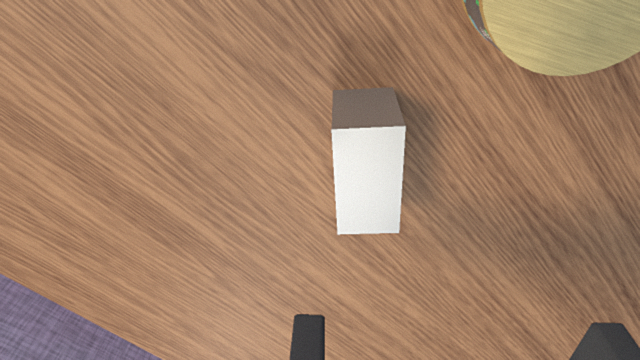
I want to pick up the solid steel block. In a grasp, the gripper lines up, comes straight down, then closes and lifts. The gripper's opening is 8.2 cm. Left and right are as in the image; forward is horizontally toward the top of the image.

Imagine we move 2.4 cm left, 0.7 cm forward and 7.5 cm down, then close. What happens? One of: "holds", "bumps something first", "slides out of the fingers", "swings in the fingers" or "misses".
misses

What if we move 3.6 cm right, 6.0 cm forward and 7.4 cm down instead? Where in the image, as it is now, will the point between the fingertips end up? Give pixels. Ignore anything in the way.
[525, 86]
